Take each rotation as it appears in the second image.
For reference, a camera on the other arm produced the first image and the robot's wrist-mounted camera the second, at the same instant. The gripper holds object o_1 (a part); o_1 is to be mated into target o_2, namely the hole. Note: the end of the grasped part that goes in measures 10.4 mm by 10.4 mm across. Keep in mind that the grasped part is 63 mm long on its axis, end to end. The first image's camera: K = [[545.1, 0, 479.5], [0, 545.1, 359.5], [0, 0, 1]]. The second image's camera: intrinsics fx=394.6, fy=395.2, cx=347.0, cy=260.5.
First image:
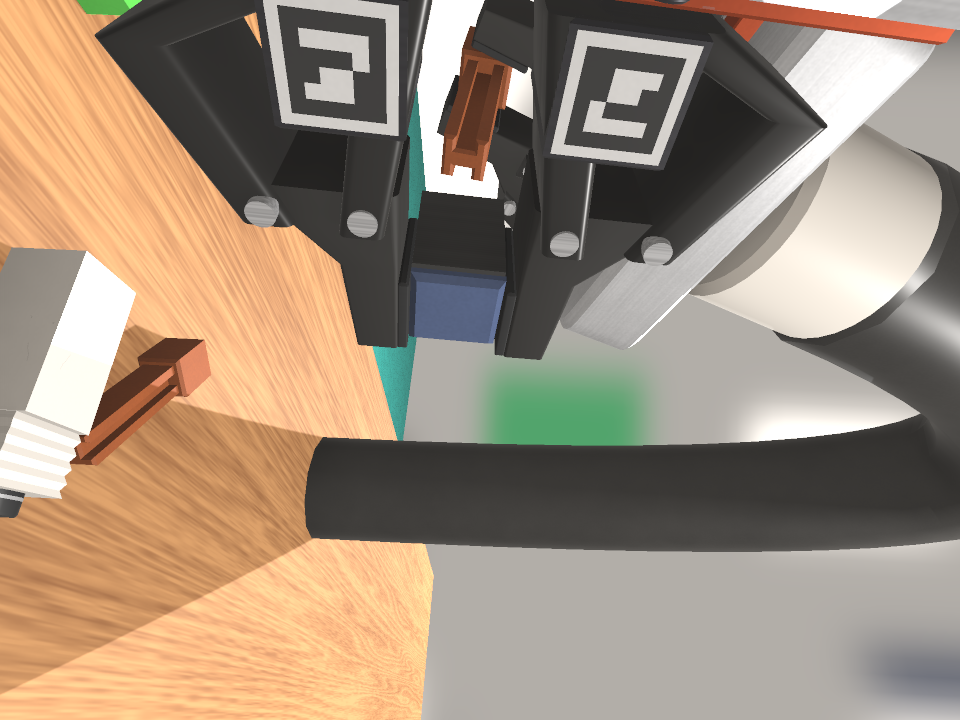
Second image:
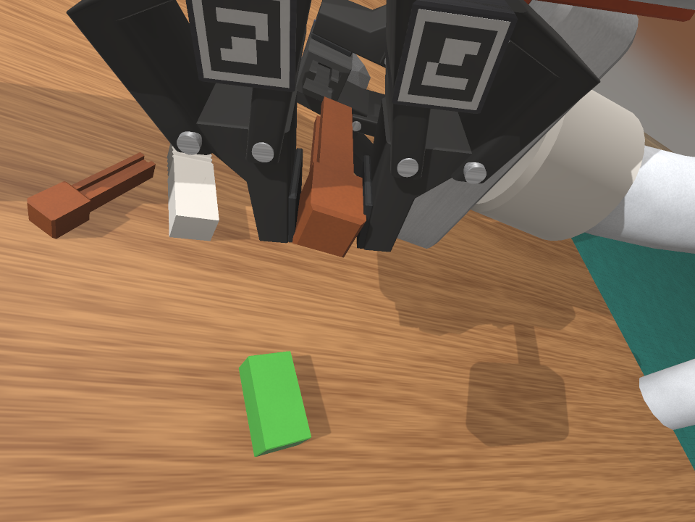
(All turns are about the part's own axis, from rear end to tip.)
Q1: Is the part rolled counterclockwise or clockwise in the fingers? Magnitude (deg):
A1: Clockwise, 16°
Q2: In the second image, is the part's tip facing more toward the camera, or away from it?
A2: Away
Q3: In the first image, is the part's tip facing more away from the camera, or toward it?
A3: Toward
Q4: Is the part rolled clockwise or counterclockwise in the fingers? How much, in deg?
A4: Clockwise, 16°
